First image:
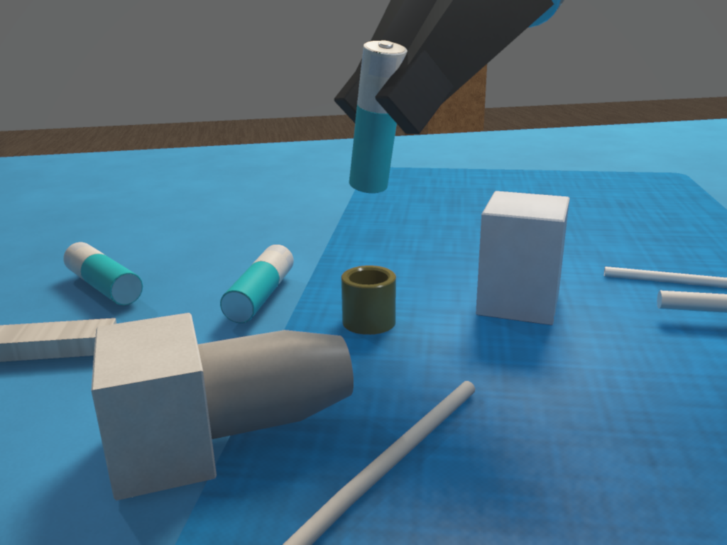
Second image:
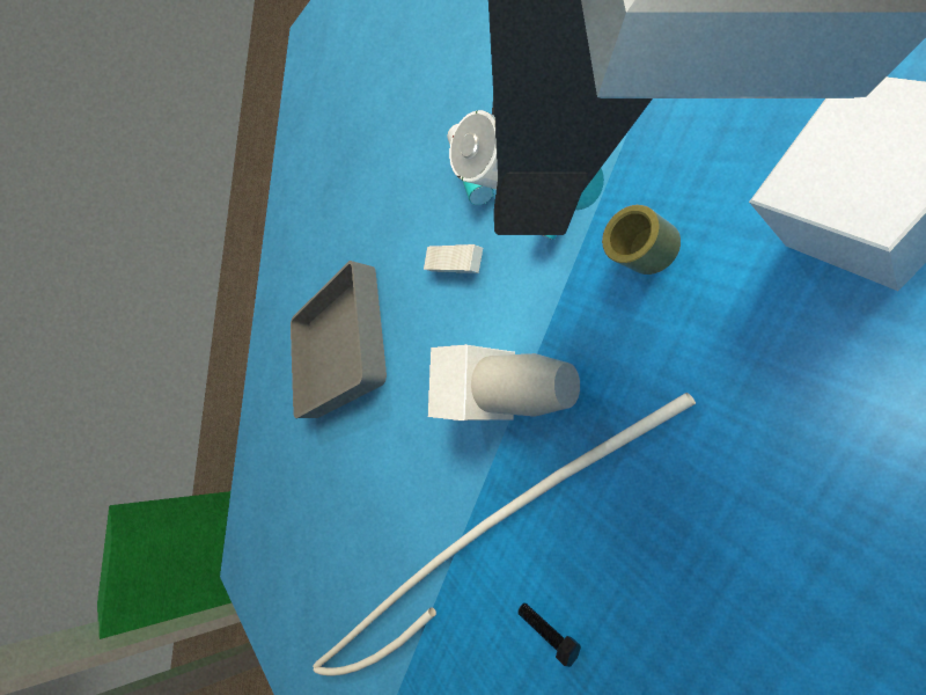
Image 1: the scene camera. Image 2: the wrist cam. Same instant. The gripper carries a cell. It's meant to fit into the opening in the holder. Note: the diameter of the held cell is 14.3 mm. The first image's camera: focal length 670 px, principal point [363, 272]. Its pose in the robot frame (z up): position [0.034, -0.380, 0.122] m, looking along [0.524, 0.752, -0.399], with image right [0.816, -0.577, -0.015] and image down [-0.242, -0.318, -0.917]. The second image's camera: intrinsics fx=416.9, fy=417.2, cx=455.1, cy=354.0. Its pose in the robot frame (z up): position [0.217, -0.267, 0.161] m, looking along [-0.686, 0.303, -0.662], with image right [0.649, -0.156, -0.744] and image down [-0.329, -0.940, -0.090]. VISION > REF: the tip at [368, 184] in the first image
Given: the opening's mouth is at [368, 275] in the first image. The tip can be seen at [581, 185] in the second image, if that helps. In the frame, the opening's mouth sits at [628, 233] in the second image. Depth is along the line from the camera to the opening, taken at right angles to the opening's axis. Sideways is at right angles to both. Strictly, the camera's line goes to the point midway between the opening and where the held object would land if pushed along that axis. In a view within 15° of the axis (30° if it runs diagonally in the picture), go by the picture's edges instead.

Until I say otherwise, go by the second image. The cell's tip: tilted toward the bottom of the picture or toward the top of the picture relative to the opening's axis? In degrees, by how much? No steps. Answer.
6.5 degrees up
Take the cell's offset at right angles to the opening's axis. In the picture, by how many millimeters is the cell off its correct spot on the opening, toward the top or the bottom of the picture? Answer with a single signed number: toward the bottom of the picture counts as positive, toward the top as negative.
-4.7 mm
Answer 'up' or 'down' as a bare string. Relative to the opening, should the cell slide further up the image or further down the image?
down
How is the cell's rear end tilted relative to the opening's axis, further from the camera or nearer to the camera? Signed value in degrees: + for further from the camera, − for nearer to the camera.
-10.8
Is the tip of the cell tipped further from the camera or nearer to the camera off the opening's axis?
further
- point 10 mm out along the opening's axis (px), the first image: [368, 251]
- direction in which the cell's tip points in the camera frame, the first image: [-0.11, 0.82, 0.55]
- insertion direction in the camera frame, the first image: [0.02, 0.92, 0.40]
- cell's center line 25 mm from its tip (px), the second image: [535, 169]
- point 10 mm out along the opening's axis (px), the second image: [614, 225]
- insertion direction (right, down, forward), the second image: [0.74, 0.09, 0.66]
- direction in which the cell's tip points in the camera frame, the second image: [0.69, -0.12, 0.71]
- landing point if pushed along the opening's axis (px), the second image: [633, 219]
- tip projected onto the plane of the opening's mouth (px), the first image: [369, 270]
